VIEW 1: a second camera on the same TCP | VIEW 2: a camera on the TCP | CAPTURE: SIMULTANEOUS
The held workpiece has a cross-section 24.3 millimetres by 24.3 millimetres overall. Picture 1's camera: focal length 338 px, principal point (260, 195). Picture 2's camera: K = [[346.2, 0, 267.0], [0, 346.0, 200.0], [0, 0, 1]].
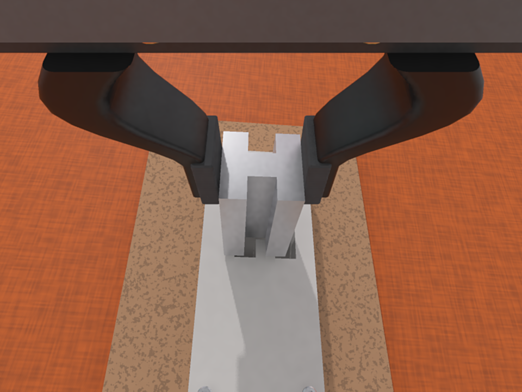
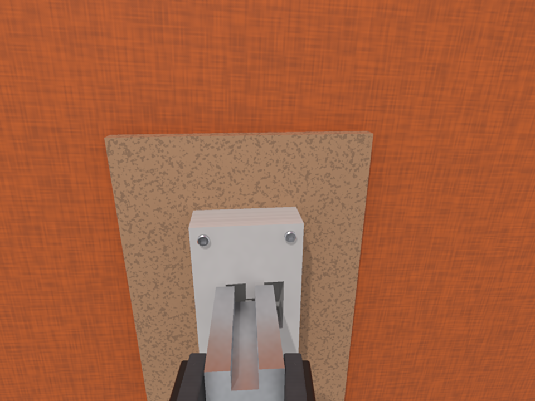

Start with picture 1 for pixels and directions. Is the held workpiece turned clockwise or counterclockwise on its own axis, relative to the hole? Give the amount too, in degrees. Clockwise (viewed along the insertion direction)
0 deg

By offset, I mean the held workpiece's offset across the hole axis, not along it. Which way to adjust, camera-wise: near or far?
Far.

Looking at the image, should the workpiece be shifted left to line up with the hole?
No

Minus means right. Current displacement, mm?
4.3 mm

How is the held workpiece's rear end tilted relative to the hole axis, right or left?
left

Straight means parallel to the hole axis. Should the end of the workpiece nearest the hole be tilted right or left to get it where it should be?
left

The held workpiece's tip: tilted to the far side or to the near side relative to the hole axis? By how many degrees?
near side, 1 deg

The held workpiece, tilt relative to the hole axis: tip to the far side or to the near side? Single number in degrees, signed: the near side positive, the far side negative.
+1

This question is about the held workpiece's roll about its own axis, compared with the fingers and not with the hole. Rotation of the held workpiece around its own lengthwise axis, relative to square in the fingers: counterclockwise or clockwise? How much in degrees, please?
0 deg
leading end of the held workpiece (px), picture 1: (254, 227)
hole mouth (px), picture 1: (265, 229)
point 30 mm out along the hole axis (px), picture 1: (274, 195)
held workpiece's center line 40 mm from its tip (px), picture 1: (260, 174)
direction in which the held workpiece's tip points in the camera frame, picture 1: [-0.06, 0.50, 0.86]
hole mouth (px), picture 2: (255, 307)
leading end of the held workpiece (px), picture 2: (245, 309)
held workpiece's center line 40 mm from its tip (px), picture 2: (245, 385)
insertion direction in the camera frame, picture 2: [-0.10, -0.35, 0.93]
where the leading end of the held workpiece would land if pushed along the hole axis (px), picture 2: (245, 308)
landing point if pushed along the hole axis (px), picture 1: (254, 229)

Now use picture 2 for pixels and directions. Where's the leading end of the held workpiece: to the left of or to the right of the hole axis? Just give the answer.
left

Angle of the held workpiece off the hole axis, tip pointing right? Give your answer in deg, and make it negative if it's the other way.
+2

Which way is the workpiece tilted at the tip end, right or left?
Right
